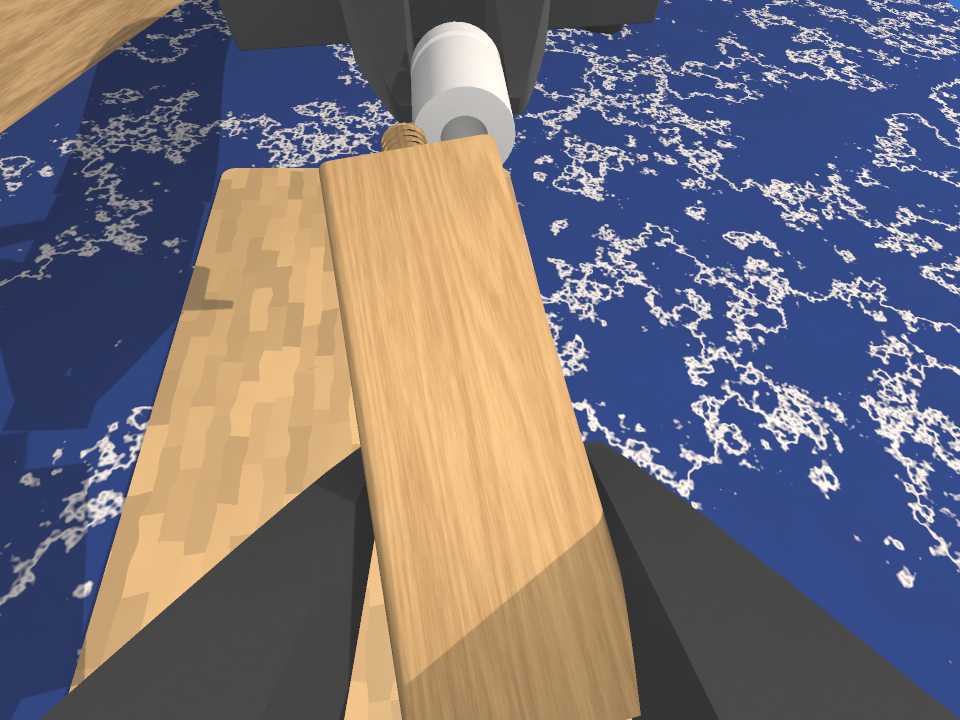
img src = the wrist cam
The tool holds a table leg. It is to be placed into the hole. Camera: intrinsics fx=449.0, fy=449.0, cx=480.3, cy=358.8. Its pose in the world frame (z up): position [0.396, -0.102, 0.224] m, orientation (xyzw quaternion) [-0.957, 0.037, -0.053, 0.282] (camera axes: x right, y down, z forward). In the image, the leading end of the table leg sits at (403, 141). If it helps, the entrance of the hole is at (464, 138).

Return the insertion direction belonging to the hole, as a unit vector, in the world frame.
[0.00, 1.00, 0.05]
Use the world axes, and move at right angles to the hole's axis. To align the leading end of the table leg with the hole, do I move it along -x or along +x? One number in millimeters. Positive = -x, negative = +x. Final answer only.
-13
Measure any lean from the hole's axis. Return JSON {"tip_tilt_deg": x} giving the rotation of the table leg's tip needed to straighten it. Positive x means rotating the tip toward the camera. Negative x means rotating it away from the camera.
{"tip_tilt_deg": -7.0}
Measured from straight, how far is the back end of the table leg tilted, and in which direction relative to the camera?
7.0°, away from the camera
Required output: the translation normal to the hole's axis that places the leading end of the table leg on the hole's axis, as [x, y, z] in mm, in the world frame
[13.2, 0.0, 0.0]
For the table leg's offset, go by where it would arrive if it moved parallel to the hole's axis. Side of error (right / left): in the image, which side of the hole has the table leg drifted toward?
Left
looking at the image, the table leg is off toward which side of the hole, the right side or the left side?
the left side
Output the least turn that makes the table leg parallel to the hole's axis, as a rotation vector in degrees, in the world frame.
[-6, 0, -8]
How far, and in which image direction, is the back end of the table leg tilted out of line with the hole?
7.6° to the right
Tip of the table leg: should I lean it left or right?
Right.
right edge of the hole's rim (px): (488, 137)
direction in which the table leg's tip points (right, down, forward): [-0.22, -0.90, 0.37]
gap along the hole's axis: 1 mm
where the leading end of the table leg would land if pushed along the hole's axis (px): (403, 137)
